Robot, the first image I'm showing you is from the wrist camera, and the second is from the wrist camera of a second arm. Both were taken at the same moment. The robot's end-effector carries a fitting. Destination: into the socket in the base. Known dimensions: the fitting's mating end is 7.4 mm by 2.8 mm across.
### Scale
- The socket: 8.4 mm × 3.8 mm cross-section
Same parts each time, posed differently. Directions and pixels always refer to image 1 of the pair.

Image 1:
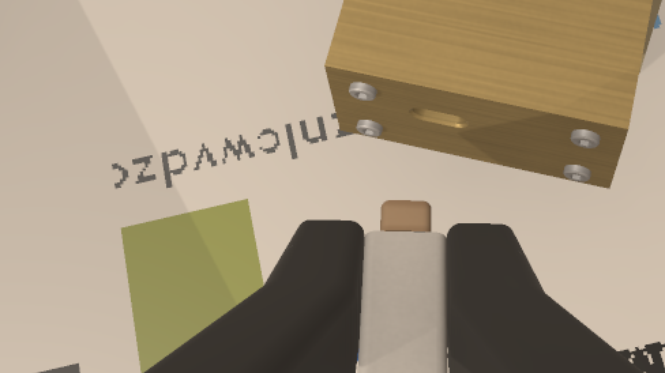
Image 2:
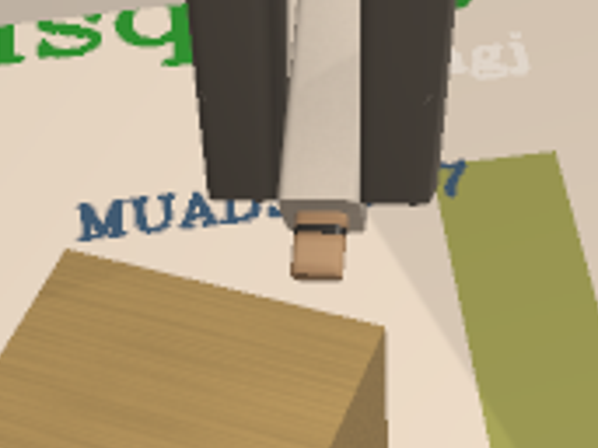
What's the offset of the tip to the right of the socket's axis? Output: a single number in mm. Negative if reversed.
-1.4

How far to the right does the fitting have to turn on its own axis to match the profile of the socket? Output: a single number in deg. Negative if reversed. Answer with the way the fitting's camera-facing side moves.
0

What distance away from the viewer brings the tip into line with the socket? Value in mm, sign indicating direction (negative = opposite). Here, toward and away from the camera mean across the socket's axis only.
0.2

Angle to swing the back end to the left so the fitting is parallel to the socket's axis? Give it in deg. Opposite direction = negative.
10

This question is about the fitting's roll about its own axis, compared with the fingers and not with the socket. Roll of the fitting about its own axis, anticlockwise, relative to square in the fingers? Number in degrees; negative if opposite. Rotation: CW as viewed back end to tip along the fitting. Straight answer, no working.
0

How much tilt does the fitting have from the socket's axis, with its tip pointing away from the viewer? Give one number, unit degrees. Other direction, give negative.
24

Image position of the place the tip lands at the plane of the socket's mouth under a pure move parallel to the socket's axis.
[429, 115]

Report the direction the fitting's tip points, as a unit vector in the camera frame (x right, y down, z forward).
[0.04, -0.68, 0.73]

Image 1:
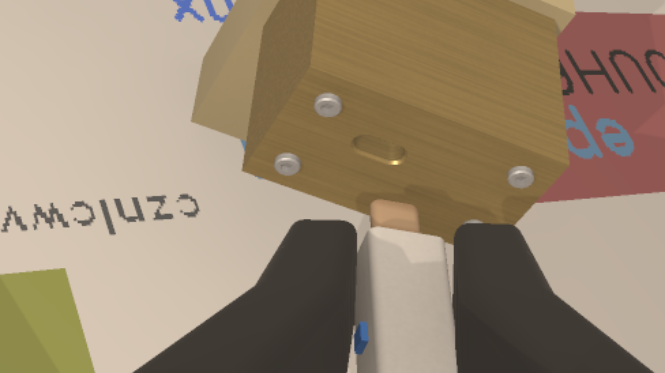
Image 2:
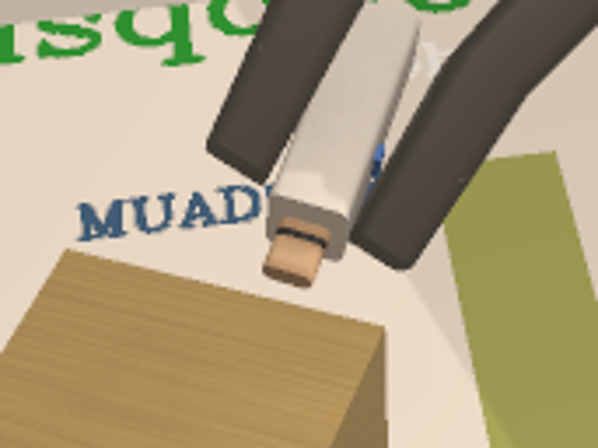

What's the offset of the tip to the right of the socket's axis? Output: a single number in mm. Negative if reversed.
2.5

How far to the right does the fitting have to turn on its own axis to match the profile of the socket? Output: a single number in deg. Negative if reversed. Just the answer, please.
9

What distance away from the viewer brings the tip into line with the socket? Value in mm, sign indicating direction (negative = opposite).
0.9

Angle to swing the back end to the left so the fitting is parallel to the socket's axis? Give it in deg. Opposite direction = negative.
5

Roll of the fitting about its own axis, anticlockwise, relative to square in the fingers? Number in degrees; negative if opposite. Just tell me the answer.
-18

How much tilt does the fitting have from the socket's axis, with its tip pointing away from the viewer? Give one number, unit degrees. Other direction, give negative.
2

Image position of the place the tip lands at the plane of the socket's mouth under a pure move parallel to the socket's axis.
[395, 146]

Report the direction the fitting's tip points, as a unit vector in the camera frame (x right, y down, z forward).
[-0.05, -0.66, 0.75]

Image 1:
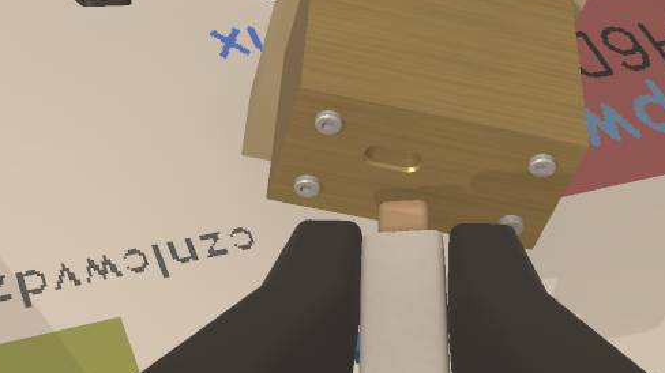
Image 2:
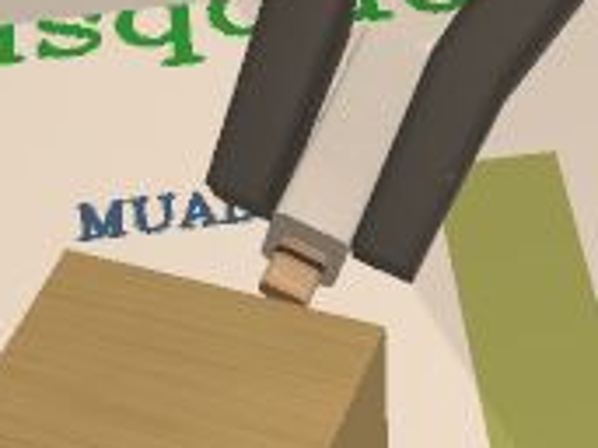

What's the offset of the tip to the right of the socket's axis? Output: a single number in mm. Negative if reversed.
1.7

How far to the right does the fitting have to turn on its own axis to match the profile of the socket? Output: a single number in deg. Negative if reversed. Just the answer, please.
19

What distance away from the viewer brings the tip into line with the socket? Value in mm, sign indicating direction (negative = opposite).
0.3

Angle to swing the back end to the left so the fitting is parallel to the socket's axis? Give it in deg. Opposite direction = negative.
2

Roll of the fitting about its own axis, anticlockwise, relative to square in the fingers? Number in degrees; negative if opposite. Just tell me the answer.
5

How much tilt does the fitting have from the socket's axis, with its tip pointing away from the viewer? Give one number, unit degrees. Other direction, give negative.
1

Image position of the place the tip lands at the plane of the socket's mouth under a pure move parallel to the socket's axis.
[404, 157]

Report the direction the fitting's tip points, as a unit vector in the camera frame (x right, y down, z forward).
[0.01, -0.67, 0.74]

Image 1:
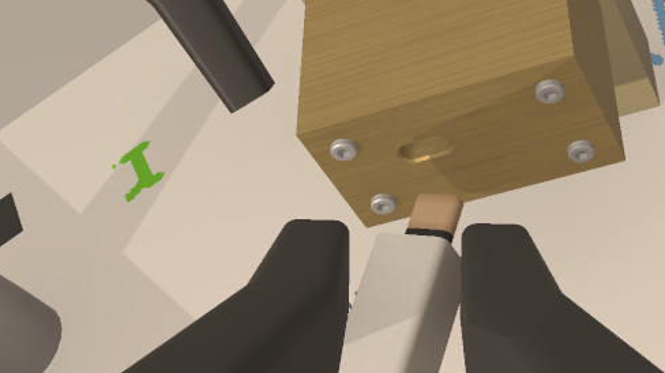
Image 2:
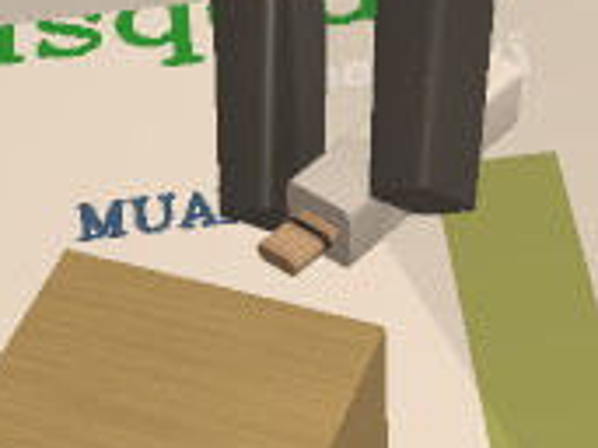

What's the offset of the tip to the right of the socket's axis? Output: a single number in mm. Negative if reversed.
2.1

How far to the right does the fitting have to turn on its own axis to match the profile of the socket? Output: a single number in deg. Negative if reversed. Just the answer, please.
0

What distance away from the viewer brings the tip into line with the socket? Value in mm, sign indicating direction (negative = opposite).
4.6

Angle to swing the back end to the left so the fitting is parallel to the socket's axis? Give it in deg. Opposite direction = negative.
-18

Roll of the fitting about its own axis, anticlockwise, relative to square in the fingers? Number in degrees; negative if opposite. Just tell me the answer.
25

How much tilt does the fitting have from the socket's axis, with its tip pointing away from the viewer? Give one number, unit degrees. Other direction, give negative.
-10

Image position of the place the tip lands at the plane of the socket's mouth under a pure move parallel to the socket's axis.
[438, 129]

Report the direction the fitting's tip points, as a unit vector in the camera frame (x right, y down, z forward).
[0.31, -0.79, 0.52]

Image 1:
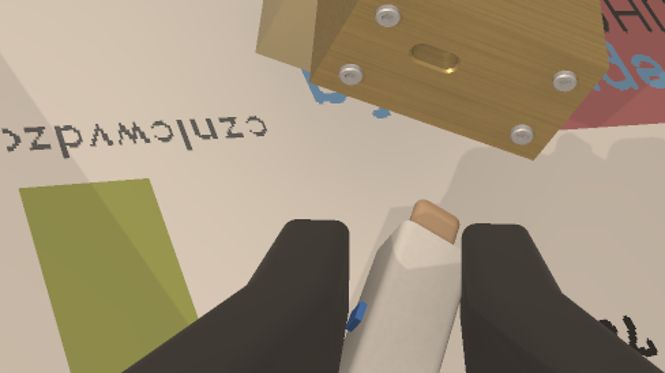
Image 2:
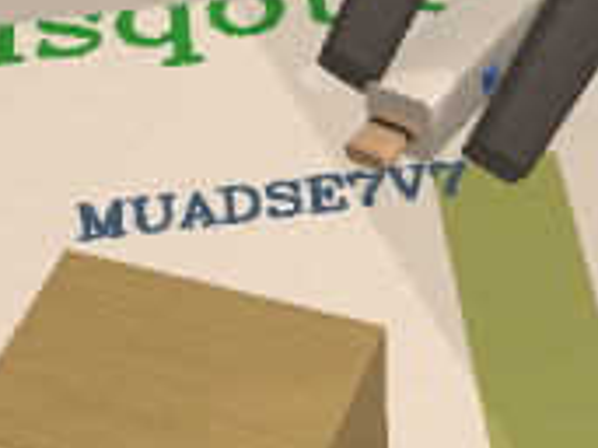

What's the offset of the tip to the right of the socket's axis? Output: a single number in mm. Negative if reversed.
0.4

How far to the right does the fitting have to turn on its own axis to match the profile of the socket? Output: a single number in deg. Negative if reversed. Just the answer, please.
-2

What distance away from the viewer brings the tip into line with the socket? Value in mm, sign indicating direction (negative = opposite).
2.8

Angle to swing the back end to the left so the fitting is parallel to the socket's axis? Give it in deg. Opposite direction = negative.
-13

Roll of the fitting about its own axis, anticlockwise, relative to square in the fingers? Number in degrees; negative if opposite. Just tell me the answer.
-28

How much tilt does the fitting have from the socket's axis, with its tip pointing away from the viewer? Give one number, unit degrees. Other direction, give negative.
5

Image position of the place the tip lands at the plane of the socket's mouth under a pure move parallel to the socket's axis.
[437, 46]

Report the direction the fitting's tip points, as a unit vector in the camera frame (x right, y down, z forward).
[0.27, -0.59, 0.76]
